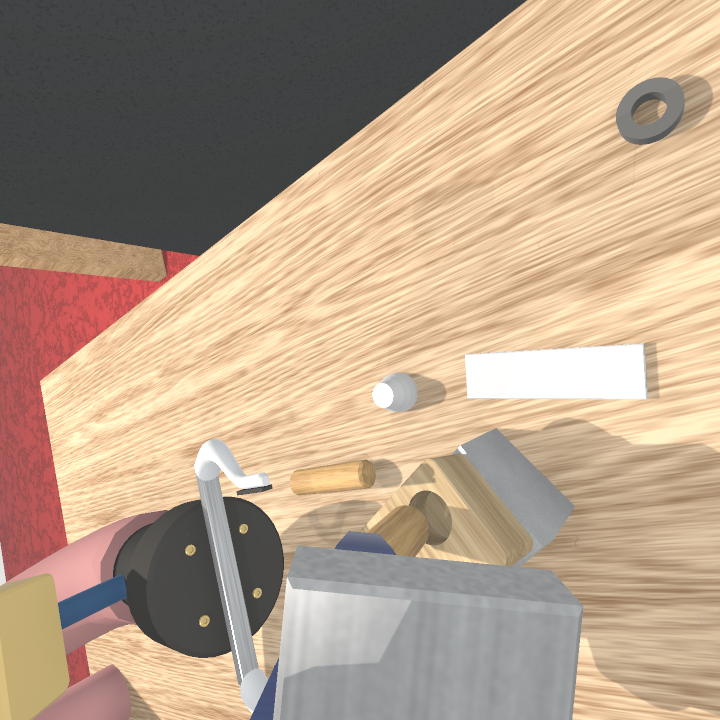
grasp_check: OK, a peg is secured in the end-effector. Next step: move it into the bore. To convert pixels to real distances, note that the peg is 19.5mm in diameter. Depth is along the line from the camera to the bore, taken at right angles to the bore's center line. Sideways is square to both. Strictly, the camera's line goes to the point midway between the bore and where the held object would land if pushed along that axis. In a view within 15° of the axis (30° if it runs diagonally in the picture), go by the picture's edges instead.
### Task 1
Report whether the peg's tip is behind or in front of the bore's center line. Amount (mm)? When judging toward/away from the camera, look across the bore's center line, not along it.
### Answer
Behind, 7 mm

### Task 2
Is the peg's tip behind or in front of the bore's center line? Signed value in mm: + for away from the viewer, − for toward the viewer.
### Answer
+7

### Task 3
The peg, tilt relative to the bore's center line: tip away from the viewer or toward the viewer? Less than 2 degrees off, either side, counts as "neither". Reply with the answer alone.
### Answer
Away

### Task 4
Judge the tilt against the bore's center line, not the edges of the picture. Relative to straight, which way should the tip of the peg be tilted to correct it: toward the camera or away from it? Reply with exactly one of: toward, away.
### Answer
toward

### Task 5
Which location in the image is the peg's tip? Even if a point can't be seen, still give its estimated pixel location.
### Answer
(408, 526)

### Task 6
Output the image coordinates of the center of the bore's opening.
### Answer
(429, 517)

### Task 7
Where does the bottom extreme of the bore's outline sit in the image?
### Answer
(438, 544)

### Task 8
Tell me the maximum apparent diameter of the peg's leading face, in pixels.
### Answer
37 px

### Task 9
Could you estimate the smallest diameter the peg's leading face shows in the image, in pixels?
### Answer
32 px

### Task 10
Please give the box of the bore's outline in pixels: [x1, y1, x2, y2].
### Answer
[408, 490, 451, 545]

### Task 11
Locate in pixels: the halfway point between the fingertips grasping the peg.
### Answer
(359, 573)

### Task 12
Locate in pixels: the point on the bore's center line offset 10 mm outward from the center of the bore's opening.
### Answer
(415, 522)

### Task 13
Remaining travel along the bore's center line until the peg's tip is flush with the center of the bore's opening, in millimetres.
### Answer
7 mm

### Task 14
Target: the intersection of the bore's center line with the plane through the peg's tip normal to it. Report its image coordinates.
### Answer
(419, 520)

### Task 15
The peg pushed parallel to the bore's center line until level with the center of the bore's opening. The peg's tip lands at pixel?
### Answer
(418, 523)

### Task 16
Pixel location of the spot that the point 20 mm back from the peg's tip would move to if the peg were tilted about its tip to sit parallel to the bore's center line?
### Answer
(379, 536)

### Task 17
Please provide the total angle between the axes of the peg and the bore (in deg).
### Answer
20 degrees
